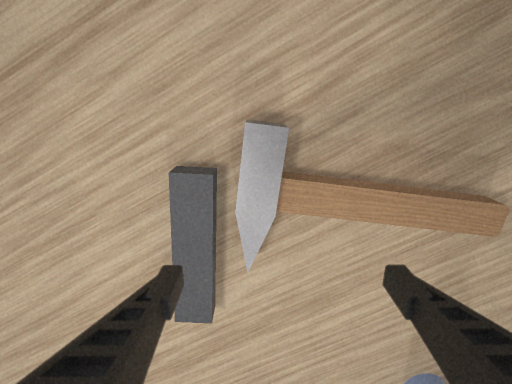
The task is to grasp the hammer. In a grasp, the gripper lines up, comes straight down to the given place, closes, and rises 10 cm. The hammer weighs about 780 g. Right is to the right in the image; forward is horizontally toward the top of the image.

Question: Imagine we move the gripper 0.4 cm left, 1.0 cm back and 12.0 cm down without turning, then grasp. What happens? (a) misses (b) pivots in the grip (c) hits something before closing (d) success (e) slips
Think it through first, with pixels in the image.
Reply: Open fingertips: (216, 195) and (311, 195)
Their height above the table: 2.6 cm
Way in: clear.
The fingers overlap it by 0.5 cm from their tips.
Width at the pads: 3.1 cm
Once gripped, the pads press on it about 5° from head-on.
Weight: about 780 g
Center of mass: (270, 186), 1.0 cm horizontally from the middle of where it's gripped
The pads can hold that.
Answer: d

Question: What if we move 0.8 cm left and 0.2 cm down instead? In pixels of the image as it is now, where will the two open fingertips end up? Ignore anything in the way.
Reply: (163, 272) and (359, 271)

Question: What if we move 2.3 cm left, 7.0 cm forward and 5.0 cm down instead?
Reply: (146, 79) and (307, 79)

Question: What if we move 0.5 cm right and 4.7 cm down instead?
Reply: (214, 222) and (354, 222)
